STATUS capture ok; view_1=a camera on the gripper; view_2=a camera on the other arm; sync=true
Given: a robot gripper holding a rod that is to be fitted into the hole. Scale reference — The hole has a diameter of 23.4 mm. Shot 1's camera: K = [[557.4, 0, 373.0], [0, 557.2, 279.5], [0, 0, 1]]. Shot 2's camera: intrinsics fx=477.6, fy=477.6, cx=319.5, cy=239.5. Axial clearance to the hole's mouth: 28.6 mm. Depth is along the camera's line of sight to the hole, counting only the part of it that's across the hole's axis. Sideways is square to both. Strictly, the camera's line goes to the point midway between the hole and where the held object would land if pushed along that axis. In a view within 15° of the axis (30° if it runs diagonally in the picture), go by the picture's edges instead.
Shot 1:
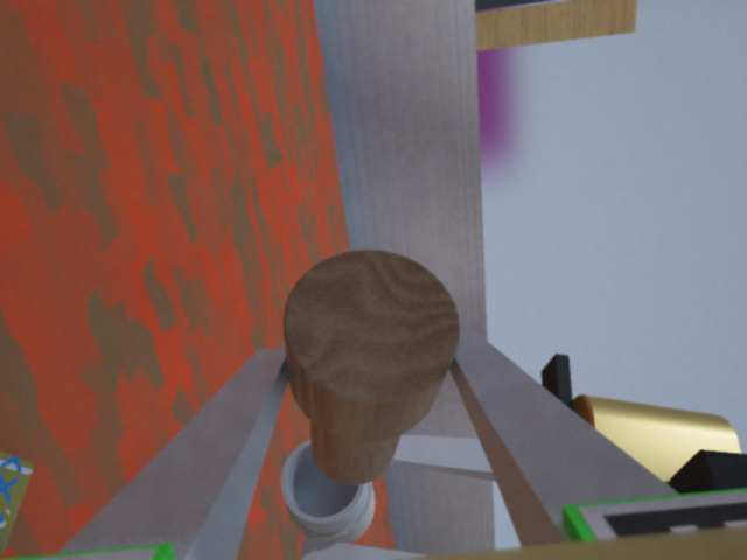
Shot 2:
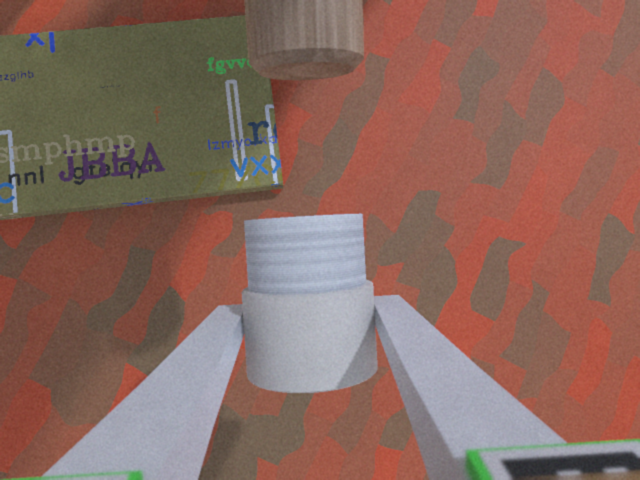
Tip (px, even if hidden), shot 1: [353, 443]
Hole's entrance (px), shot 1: [322, 477]
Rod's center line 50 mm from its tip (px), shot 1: [365, 363]
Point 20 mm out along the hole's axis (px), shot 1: [314, 458]
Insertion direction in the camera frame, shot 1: [0.05, 0.57, 0.82]
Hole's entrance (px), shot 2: [303, 217]
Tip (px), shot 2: [307, 71]
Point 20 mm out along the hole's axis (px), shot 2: [298, 127]
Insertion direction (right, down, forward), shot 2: [0.06, 1.00, 0.03]
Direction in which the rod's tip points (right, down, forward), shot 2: [0.05, 0.99, 0.16]
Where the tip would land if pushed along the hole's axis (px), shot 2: [315, 215]
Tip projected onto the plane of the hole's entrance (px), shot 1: [360, 473]
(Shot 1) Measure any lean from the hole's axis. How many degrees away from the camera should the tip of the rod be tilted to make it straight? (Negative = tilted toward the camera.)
-3°
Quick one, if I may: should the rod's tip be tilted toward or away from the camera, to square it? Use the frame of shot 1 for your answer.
Toward
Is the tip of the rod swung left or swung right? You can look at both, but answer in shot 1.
It's swung left.
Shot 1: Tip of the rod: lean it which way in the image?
Right
